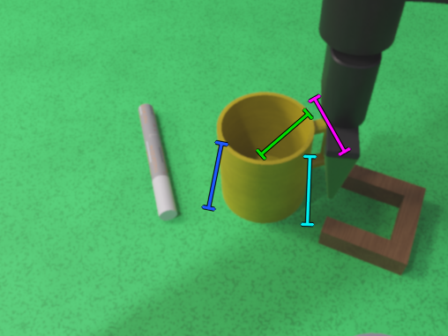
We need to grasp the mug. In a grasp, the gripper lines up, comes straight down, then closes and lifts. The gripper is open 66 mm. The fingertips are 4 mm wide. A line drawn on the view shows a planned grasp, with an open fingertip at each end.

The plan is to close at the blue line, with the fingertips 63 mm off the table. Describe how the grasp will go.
A finger hits the mug on the way in.
